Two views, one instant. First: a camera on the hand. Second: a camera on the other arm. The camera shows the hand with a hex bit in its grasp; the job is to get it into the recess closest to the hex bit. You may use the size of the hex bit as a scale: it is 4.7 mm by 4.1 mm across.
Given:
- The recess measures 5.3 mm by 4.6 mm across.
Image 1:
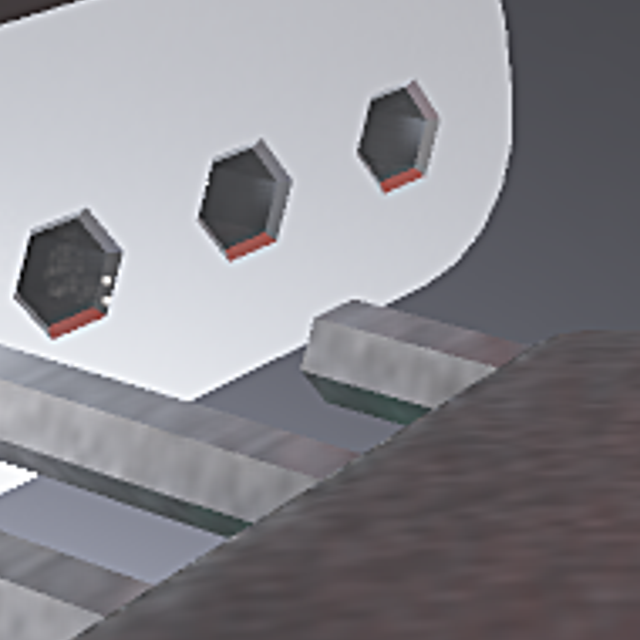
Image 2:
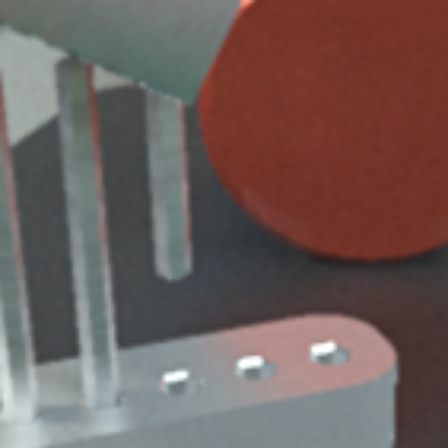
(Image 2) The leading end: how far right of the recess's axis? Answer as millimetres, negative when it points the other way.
0
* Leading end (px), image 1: [335, 349]
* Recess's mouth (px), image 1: [69, 274]
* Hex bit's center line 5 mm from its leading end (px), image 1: [420, 373]
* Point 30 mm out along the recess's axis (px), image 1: [568, 413]
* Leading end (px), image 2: [174, 272]
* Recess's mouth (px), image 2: [180, 383]
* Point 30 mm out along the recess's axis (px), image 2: [169, 179]
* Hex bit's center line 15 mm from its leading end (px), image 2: [167, 165]
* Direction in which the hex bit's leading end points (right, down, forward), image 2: [0.04, 0.90, 0.44]
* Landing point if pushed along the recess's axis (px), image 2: [180, 383]
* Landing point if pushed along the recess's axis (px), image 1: [69, 274]
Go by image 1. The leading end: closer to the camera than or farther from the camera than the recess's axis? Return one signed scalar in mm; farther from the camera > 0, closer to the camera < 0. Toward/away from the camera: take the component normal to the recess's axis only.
0
